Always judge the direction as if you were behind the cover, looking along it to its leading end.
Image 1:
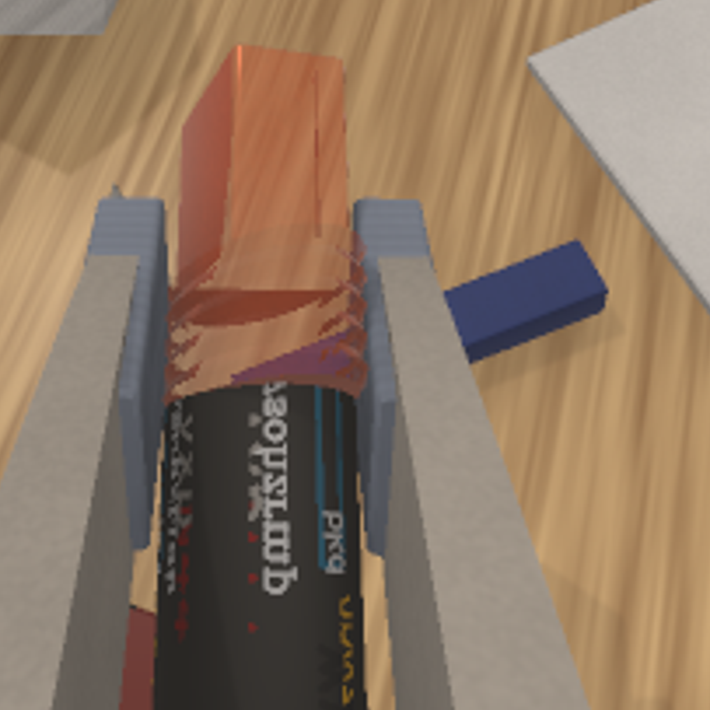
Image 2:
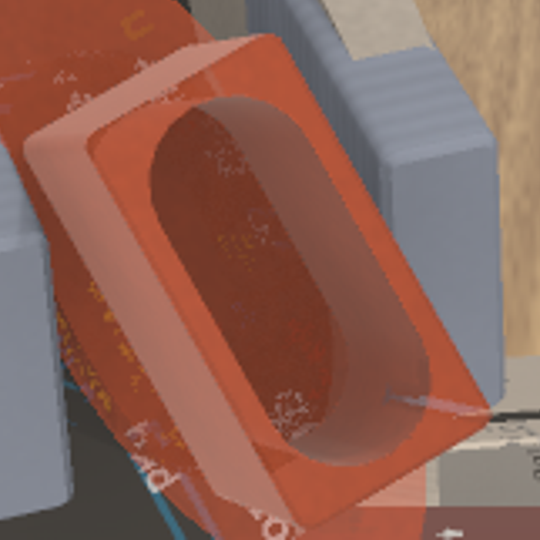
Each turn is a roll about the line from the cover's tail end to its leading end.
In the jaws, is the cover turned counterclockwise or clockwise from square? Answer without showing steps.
clockwise

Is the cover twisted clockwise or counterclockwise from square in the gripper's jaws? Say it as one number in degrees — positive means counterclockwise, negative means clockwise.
-17
